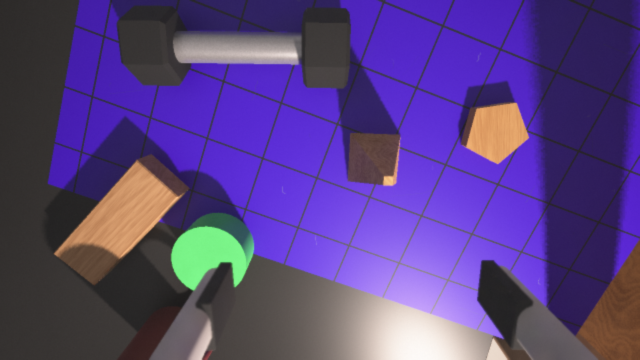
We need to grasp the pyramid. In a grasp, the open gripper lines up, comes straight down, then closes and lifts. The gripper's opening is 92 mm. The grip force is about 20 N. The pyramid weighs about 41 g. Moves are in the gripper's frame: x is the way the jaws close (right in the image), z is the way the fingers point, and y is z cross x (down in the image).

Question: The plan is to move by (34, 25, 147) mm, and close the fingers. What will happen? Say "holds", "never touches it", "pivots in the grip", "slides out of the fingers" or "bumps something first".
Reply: never touches it

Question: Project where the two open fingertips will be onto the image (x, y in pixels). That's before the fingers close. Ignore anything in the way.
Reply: (324, 210) and (441, 209)

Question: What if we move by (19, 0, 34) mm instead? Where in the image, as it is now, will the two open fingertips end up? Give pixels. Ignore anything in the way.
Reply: (293, 243) and (490, 241)

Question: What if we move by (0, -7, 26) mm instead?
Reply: (247, 237) and (455, 235)

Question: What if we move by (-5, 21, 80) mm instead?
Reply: (262, 242) and (412, 240)

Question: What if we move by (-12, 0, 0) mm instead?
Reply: (203, 282) and (447, 280)
